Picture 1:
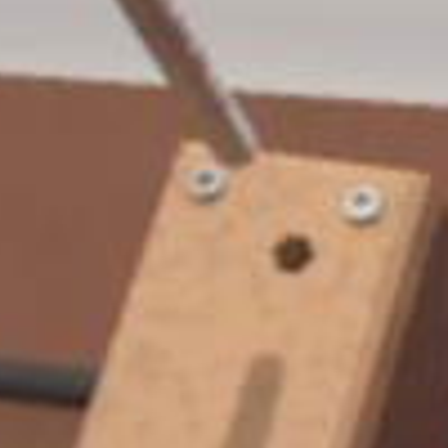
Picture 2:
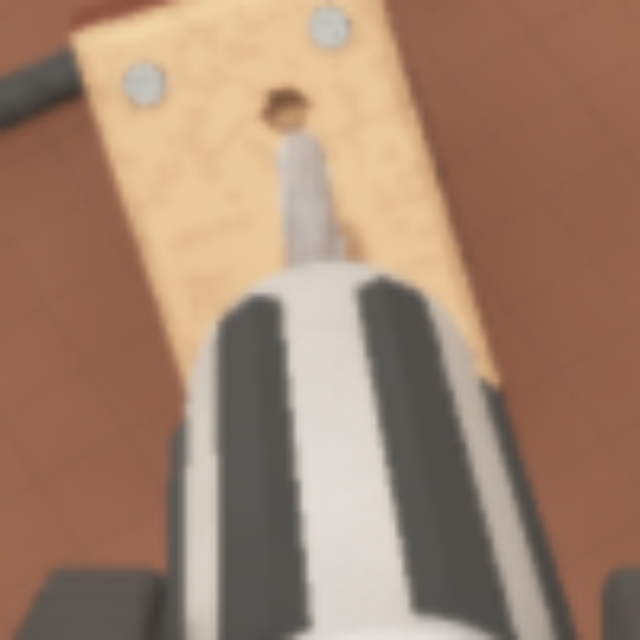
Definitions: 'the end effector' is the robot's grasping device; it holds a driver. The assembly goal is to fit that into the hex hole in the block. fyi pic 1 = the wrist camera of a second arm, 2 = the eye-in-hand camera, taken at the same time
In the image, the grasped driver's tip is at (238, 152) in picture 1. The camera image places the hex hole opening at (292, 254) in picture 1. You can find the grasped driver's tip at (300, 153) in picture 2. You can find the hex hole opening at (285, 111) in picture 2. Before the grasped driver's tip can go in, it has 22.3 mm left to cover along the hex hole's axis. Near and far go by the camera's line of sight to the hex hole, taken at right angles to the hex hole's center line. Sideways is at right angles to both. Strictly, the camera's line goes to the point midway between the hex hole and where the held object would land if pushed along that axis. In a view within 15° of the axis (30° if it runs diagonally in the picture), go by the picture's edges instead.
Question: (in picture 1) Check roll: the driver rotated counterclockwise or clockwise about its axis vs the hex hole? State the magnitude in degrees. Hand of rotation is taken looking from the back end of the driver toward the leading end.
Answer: Can't tell exactly from this view: somewhere between 33.0° clockwise and 4.0° clockwise. I'd look again from closer, or from another side.

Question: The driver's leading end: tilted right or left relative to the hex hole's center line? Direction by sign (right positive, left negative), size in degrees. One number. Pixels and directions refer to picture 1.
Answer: 0.0

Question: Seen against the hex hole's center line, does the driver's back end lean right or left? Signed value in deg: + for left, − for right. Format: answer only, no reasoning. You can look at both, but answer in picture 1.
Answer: 0.0

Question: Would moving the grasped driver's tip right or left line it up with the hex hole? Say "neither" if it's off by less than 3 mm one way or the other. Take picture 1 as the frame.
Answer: neither

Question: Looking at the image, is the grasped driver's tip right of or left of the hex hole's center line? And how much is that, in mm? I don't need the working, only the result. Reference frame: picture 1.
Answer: Right, 1 mm

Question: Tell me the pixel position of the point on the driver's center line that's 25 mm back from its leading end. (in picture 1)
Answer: (155, 16)

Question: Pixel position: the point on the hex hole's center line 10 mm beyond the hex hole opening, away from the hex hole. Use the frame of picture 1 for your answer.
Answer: (266, 210)

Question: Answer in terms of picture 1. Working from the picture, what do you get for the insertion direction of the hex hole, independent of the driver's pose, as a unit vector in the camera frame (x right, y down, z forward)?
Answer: [0.25, 0.43, 0.87]

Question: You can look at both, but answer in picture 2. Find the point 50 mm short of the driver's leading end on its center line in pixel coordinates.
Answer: (317, 282)

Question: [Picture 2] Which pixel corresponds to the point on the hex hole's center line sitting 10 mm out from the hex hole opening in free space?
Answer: (288, 130)

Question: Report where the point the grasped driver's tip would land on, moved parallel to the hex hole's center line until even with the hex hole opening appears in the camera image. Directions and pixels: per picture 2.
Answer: (294, 107)

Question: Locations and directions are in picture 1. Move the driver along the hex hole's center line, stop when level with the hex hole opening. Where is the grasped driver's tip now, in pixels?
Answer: (300, 254)
